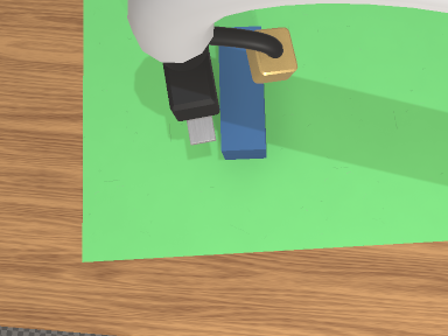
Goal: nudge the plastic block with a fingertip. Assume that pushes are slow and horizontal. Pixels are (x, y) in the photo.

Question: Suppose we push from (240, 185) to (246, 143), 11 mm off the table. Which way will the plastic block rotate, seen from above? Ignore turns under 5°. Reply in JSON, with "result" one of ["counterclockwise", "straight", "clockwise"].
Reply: {"result": "straight"}
